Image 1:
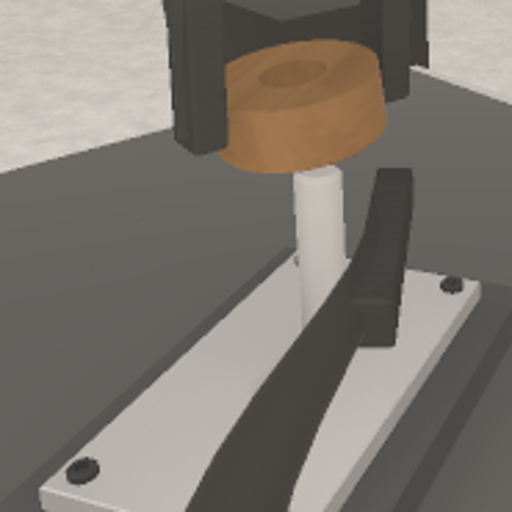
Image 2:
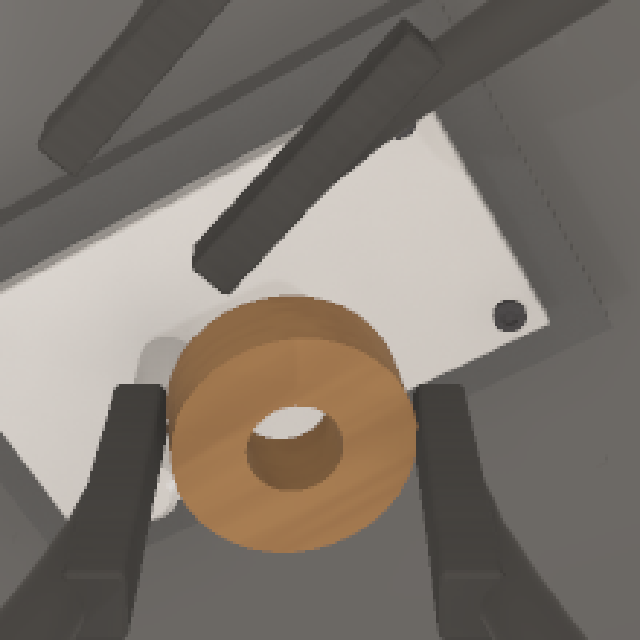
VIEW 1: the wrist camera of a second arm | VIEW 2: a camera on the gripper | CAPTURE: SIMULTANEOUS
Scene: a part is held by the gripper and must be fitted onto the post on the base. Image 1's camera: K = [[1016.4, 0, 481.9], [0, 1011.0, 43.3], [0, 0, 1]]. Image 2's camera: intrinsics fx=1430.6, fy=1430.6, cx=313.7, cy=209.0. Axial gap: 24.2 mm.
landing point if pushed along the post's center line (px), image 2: [286, 311]
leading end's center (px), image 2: [283, 399]

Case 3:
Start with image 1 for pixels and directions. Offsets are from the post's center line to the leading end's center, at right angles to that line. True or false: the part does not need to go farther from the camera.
False

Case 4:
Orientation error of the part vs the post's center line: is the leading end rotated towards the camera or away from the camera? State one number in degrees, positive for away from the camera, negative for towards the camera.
5
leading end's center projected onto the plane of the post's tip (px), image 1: [310, 253]
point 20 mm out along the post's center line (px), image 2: [127, 579]
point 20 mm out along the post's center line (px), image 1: [313, 85]
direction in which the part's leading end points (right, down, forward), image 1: [0.10, 0.92, 0.38]
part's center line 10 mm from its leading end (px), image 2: [293, 441]
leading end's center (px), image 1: [303, 132]
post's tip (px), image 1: [317, 169]
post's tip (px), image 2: [143, 496]
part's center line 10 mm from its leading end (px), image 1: [294, 82]

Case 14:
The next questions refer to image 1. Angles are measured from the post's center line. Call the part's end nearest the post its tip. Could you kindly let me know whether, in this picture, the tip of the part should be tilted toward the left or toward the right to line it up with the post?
The tip should be tilted toward the left.

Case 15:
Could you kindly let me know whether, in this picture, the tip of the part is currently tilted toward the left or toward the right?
The tip is tilted toward the right.

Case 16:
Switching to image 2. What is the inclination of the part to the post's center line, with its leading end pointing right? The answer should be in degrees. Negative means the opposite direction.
-8
